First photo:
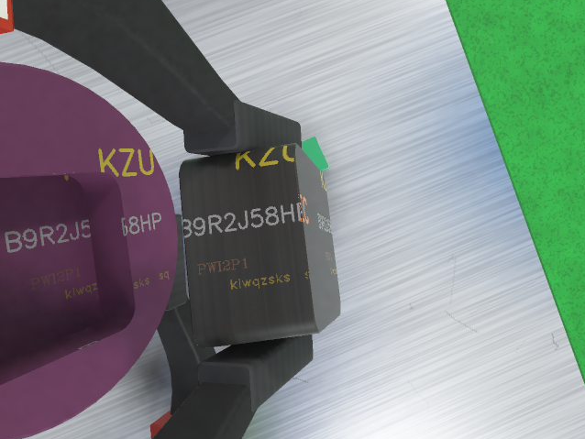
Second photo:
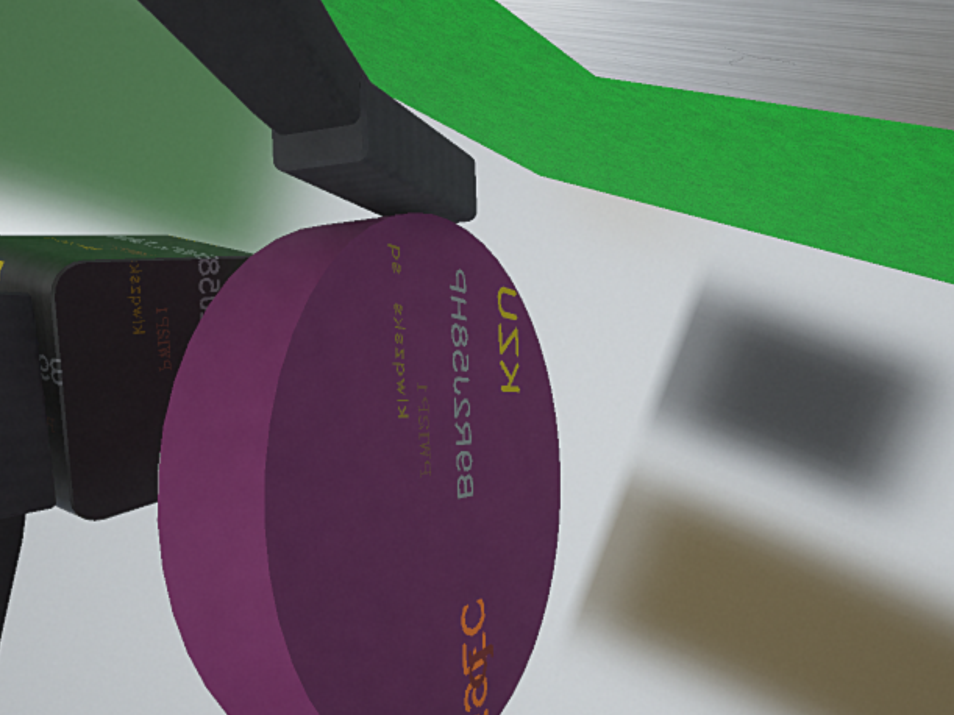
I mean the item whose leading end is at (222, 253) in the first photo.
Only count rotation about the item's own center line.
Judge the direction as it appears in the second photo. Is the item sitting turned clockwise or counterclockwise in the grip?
counterclockwise
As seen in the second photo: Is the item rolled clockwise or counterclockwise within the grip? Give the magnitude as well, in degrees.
counterclockwise, 8°
